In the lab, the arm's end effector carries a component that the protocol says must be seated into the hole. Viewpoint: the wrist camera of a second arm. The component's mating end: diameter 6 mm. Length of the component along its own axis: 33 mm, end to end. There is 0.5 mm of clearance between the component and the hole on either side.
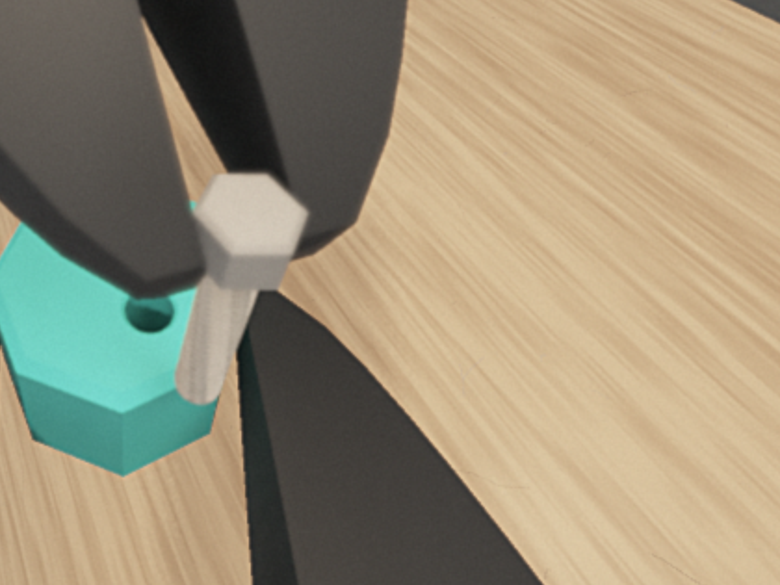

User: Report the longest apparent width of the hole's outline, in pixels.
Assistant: 50 px
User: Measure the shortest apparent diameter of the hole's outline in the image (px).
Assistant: 45 px
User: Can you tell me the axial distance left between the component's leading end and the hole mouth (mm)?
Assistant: 5 mm
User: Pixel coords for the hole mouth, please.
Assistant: (149, 308)
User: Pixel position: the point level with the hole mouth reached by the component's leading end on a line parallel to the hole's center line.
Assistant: (195, 397)
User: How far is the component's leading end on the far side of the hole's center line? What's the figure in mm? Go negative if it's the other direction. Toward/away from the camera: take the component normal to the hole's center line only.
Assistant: -12
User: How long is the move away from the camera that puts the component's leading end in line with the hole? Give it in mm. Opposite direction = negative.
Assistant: +12
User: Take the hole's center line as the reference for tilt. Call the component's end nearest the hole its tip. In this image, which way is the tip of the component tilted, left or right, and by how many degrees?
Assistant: Left, 5 degrees
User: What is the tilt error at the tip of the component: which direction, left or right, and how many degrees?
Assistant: Left, 5°
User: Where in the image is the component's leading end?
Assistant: (197, 381)
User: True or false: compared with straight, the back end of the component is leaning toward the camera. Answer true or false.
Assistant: false
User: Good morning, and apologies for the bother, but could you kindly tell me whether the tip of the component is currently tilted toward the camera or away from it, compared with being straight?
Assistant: Toward
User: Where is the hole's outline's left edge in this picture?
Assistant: (124, 304)
